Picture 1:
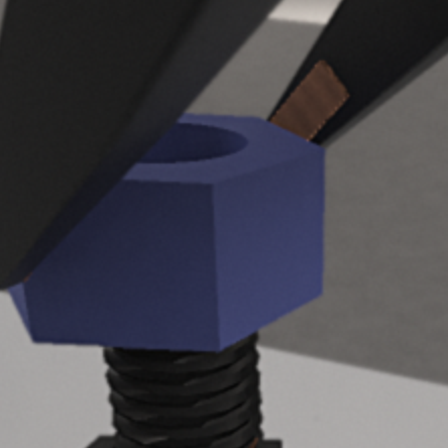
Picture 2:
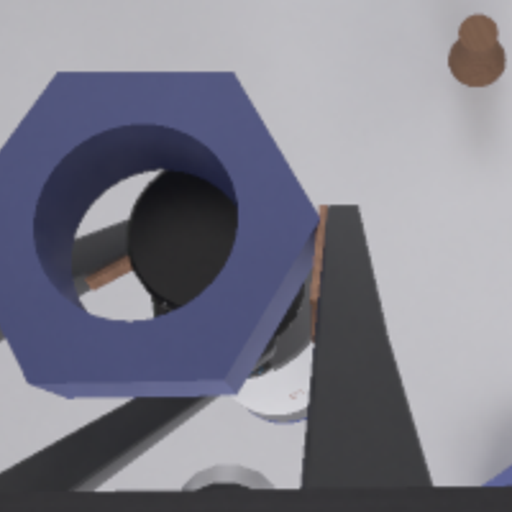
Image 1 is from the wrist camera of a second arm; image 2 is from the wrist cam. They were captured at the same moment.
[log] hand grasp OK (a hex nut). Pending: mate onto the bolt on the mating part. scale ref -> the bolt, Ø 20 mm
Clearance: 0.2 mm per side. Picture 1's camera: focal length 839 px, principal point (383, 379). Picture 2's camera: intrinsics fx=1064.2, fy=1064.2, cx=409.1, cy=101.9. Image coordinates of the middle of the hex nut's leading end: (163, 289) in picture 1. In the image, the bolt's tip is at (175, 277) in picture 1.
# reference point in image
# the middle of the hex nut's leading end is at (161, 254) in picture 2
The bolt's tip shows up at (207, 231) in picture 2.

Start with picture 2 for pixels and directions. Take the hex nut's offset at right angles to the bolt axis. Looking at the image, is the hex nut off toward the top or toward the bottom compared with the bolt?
It's off toward the bottom of the image.
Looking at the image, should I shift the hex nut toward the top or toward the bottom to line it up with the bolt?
Shift it toward the top of the image.
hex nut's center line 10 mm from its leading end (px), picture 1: (157, 204)
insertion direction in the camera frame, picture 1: [-0.03, 0.87, 0.49]
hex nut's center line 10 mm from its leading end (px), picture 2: (147, 234)
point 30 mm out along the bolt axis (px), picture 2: (162, 155)
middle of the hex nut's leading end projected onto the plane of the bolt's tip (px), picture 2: (162, 256)
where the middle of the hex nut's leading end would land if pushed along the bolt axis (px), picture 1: (164, 296)
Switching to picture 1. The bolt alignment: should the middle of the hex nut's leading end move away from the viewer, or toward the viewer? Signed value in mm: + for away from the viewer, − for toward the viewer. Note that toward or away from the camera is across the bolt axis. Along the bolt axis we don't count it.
+5.7
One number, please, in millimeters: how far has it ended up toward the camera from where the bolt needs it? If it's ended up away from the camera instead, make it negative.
+5.7 mm
